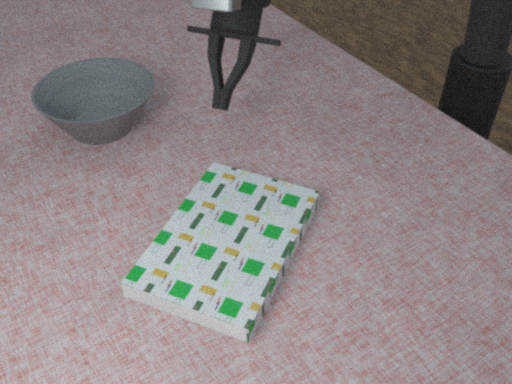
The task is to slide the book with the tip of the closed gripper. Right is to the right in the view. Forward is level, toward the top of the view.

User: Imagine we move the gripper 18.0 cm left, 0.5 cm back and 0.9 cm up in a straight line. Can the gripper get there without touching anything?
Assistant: Yes.
